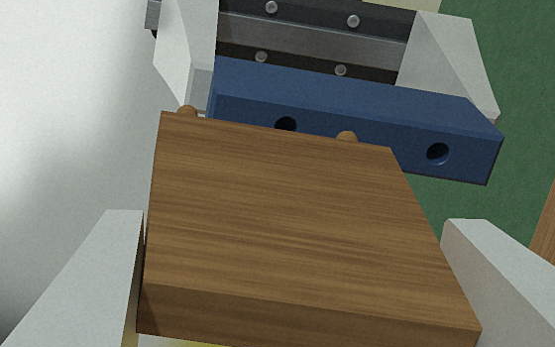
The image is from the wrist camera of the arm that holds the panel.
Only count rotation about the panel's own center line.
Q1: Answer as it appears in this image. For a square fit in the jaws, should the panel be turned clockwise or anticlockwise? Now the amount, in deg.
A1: 8° anticlockwise
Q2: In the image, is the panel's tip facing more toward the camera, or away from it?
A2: Away
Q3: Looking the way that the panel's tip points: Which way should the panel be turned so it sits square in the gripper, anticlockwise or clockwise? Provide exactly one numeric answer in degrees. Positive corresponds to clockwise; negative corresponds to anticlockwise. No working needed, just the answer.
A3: -8
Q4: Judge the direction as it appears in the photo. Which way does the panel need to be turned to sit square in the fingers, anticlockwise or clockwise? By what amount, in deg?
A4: 8° anticlockwise
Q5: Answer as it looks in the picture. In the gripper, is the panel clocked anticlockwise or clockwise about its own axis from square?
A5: Clockwise
